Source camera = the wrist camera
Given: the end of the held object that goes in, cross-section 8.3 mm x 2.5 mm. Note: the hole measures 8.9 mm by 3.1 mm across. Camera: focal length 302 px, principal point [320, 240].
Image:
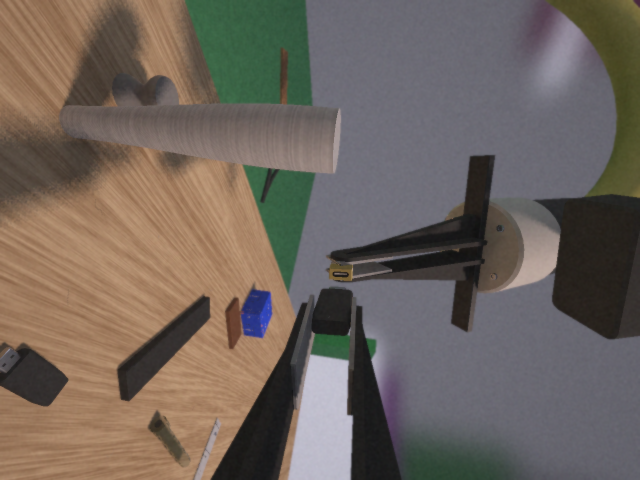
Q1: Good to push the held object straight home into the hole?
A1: Yes. It's lined up and straight, so slide it straight in.
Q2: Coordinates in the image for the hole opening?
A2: [340, 274]
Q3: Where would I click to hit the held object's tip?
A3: [337, 289]
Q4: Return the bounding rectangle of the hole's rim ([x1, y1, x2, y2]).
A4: [332, 271, 348, 277]
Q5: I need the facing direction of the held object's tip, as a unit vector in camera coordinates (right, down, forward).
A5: [0.13, -0.22, 0.97]
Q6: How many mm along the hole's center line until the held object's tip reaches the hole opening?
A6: 20.5 mm
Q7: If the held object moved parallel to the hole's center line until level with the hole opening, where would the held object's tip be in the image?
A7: [340, 274]
